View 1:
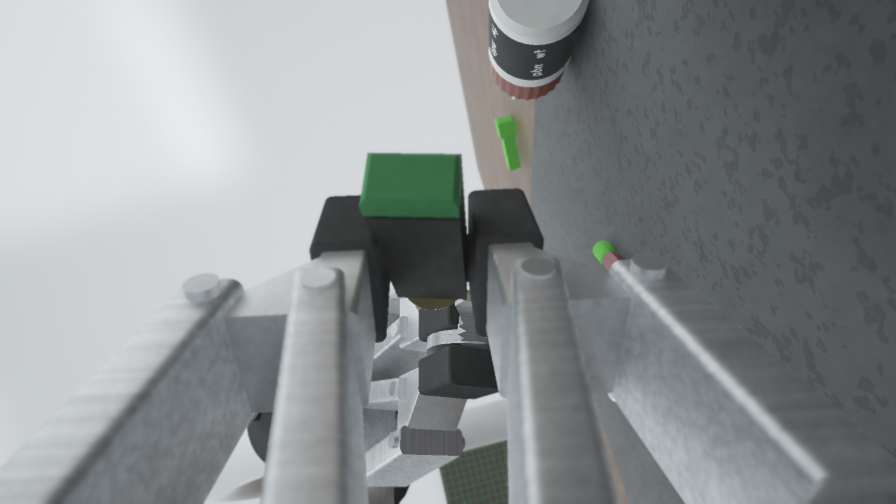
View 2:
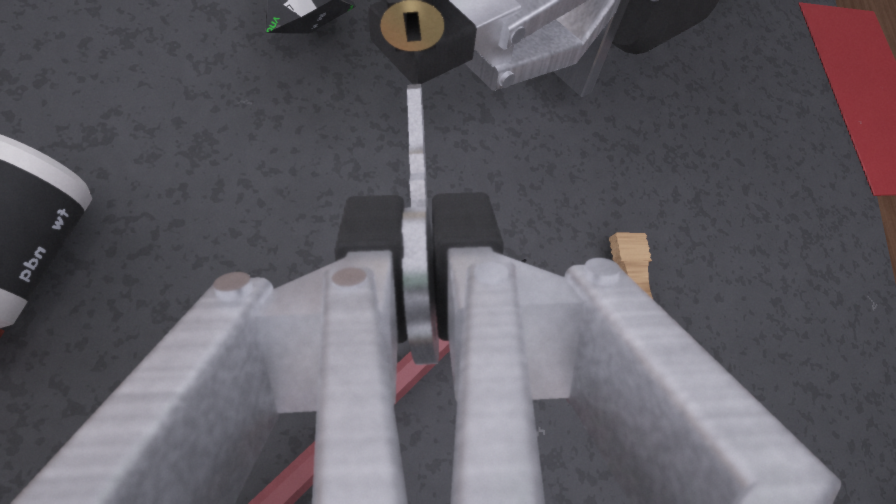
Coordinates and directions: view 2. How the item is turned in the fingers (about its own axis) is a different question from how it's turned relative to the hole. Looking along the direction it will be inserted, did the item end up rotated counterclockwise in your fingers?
Yes
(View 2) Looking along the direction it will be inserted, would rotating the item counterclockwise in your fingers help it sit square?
No
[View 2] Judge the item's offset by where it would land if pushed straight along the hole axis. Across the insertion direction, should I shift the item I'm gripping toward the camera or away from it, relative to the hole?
I should shift it toward the camera.
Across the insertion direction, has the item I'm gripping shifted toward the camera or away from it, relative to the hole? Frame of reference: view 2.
It has shifted away from the camera.
